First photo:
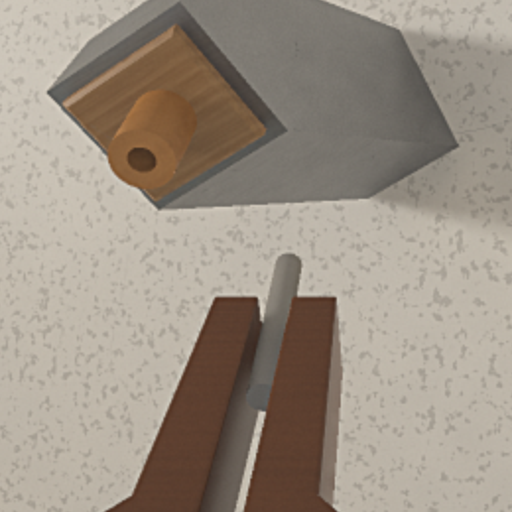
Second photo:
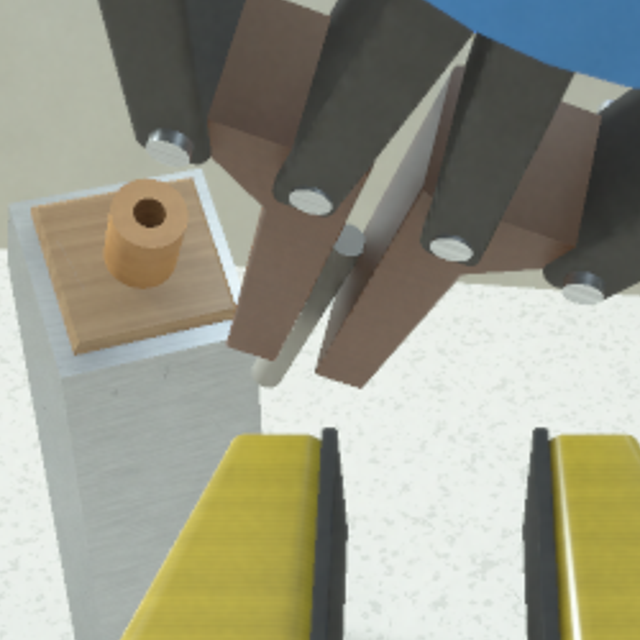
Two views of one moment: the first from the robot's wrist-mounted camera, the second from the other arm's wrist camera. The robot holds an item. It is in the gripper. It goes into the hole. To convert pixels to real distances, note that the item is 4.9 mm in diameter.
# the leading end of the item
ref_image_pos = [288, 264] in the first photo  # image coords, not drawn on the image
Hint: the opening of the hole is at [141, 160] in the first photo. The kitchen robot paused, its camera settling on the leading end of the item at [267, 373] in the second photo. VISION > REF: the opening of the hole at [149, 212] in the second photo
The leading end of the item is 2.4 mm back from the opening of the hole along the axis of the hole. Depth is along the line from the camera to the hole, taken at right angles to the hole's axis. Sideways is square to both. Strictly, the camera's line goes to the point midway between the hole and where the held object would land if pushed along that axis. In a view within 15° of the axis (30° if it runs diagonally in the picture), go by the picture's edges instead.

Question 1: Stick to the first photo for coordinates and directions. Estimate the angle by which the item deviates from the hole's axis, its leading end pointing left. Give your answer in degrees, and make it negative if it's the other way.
0
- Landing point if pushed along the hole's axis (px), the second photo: [264, 378]
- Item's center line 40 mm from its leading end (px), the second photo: [346, 242]
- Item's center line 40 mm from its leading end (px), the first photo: [263, 394]

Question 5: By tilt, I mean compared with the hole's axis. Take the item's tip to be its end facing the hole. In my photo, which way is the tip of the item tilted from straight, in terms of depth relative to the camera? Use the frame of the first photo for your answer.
Away from the camera

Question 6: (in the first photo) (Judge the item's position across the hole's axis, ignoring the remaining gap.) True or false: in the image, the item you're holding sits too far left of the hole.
False
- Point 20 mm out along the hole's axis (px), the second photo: [162, 151]
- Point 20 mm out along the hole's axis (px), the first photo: [107, 221]

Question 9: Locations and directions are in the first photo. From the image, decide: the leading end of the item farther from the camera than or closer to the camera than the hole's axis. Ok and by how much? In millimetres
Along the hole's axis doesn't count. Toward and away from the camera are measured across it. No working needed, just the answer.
Farther, 9 mm

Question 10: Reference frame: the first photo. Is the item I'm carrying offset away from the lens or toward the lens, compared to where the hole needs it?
It's offset away from the lens.
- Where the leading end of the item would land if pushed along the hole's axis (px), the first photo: [290, 257]
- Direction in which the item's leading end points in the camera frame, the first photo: [-0.06, -0.39, 0.92]
